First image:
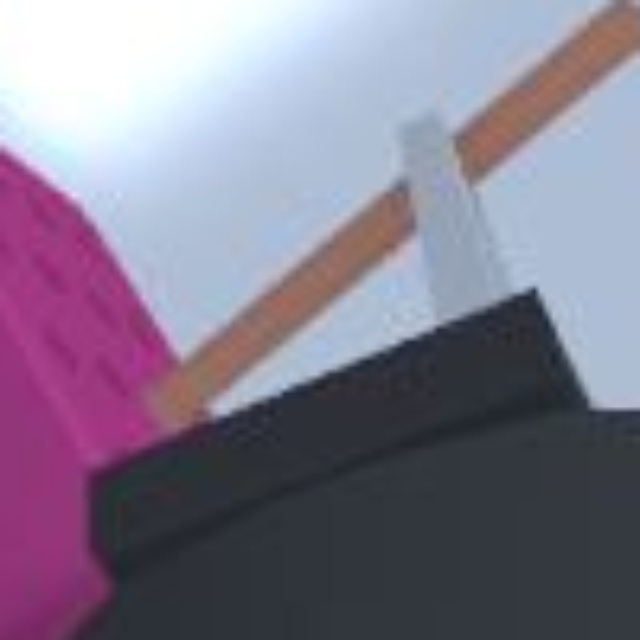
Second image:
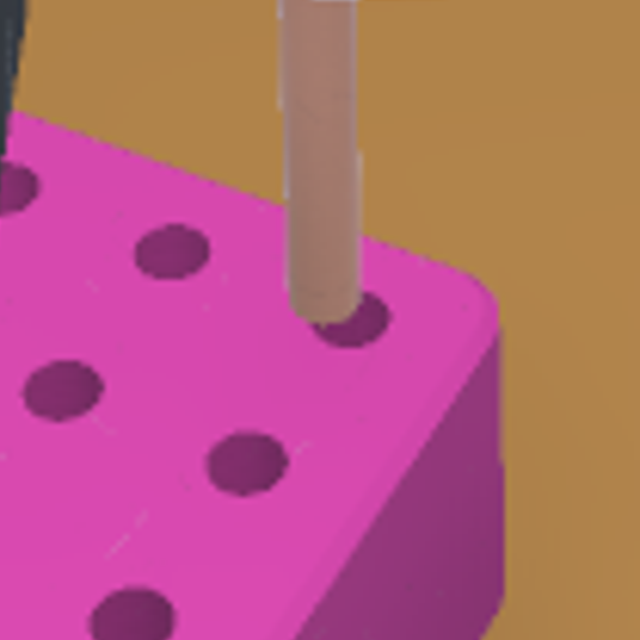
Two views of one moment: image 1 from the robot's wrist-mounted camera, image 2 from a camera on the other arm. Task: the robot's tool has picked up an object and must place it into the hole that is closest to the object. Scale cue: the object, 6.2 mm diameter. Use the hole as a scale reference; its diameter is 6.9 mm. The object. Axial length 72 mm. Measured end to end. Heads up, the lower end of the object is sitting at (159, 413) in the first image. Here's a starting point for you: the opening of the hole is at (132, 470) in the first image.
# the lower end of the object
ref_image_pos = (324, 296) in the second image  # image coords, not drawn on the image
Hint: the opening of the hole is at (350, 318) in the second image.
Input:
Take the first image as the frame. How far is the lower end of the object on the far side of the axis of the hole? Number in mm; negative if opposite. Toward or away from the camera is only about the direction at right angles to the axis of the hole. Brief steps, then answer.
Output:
The first image: tip at (159, 413), hole at (132, 470)
The second image: tip at (324, 296), hole at (350, 318)
Let g be the gap along the axis, d the offset away from the first image's camera, and s the offset downward in the first image
s ≈ -3.7 mm
In the first image it looks 6.5 mm out along the axis: 0.98 g + 0.21 d = 6.5
In the second image it looks -2.1 mm across the axis (right is positive): -0.98 d + 0.19 s = -2.1
Solving: g = 6.3 mm, d = 1.4 mm
So: 1.4
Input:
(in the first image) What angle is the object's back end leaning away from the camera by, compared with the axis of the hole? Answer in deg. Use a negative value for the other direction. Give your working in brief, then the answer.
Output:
If it were straight, the object would be seen about 80° from end-on
It's seen about 77° from end-on
Its back end leans 80 - 77 = 3° towards the camera, so its tip points away from the camera
So: -3
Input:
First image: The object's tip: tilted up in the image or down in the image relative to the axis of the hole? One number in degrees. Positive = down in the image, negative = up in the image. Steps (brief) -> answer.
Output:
Tip at (159, 413)
50 mm back along its center line: (486, 141)
If it were straight, that would be at (505, 166)
The difference has a component of 31.0 px up in the image
At about 8.72 px/mm, that's 31.0 / 8.72 = 3.6 mm
Its back end leans asin(3.6 / 50) = 4° that way, so its tip points down in the image
So: 4
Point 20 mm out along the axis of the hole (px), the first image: (269, 373)
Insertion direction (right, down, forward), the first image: [-0.80, 0.59, 0.12]
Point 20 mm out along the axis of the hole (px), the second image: (340, 148)
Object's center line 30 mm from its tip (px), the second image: (318, 47)
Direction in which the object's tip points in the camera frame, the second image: [0.01, 0.76, 0.65]
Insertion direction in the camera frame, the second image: [0.04, 0.81, 0.59]
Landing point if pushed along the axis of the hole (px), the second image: (327, 348)
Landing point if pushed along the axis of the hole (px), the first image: (116, 443)
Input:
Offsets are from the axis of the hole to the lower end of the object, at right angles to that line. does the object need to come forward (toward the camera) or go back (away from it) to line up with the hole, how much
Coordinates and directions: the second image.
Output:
back, 3.3 mm
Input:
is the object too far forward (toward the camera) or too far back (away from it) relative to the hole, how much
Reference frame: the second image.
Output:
too far forward, 3.3 mm
